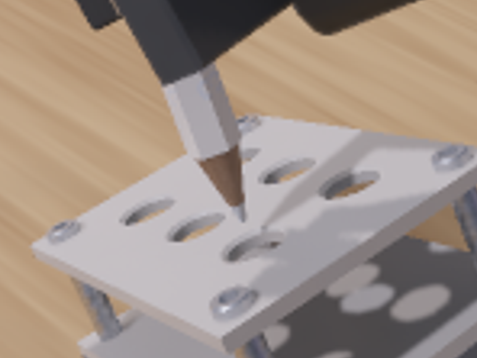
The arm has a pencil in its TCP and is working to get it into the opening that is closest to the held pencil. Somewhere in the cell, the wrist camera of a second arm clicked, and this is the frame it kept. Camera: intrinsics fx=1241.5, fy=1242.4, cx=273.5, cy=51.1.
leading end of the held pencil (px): (243, 221)
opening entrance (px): (254, 243)
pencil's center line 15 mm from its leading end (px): (211, 137)
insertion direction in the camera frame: [0.37, 0.90, 0.24]
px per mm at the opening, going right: 6.3
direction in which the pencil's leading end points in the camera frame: [0.33, 0.91, 0.24]
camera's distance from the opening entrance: 19.9 cm
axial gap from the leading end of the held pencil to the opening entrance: 3.0 mm
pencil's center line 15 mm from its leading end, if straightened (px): (208, 138)
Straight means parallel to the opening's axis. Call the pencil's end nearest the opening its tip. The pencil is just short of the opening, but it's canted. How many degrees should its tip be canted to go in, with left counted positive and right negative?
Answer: -3°
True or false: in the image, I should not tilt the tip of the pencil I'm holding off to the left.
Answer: True
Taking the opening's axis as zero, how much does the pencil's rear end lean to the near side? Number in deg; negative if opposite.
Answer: 0
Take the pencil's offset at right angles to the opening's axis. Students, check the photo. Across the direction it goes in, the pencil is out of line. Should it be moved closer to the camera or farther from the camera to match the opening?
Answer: Closer
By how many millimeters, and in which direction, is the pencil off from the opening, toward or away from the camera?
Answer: 2.8 mm away from the camera
